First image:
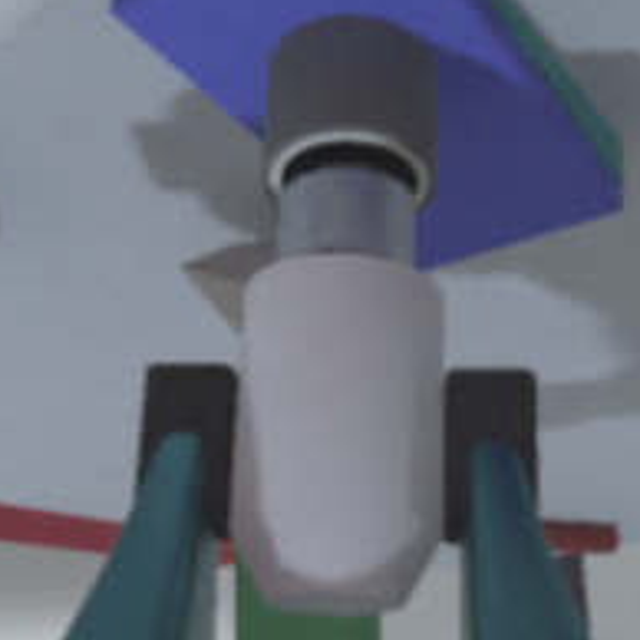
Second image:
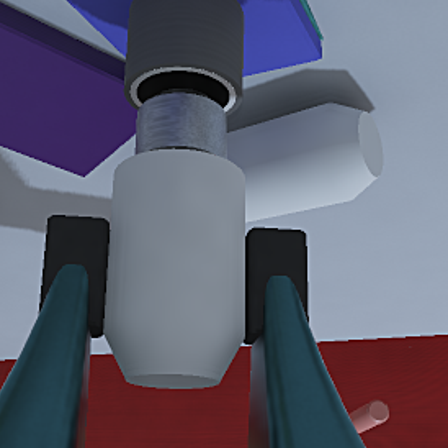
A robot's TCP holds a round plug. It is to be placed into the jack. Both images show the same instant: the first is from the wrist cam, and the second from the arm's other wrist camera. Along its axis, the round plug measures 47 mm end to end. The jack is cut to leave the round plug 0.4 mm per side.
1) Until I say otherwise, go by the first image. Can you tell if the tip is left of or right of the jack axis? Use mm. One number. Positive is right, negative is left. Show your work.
Tip at x=349, y=188, jack at x=349, y=182
Gap along the axis ≈ 1.4 mm
Pushed straight in, it lands at x=349, y=178
Its miss has a component of 0.3 px left
Scale that way ≈ 8.74 px/mm
Offset = 0.3 / 8.74 = 0.0 mm
So: 0.0

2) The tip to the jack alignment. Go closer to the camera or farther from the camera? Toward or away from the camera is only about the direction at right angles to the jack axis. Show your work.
The first image: tip at x=349, y=188, jack at x=349, y=182
The second image: tip at x=182, y=106, jack at x=183, y=95
Let g be the gap along the axis, d the offset away from the first image's camera, and s the offset to the right in the first image
s ≈ 0.0 mm
In the first image it looks 0.6 mm out along the axis: 0.82 g + 0.57 d = 0.6
In the second image it looks 1.7 mm out along the axis: 0.87 g - 0.48 d - 0.05 s = 1.7
Solving: g = 1.4 mm, d = -1.0 mm
So: farther

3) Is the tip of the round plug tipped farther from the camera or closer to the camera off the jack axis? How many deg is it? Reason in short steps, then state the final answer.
If it were straight, the round plug would be seen about 55° from end-on
It's seen about 58° from end-on
Its rear end leans 58 - 55 = 3° farther from the camera, so its tip points closer to the camera
So: closer, 3 degrees
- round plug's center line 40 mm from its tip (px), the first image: x=337, y=532
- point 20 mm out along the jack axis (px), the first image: x=345, y=339
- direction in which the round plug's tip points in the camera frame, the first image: [0.02, -0.96, 0.29]
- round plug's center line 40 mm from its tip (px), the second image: x=174, y=334
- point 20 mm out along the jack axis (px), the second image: x=178, y=206
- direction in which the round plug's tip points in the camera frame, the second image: [0.02, -0.96, 0.29]
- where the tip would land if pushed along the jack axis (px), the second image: x=182, y=98
